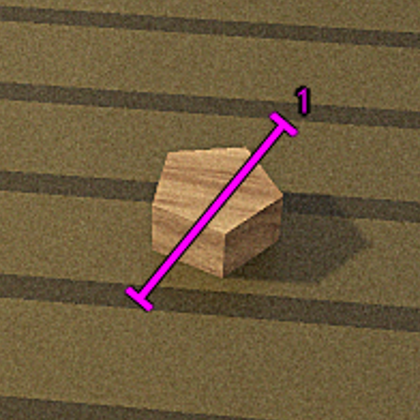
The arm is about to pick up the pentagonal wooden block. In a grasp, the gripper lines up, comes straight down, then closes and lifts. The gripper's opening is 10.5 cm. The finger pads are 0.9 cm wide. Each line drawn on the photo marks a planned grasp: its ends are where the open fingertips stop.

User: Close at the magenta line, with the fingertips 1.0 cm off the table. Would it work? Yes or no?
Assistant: Yes
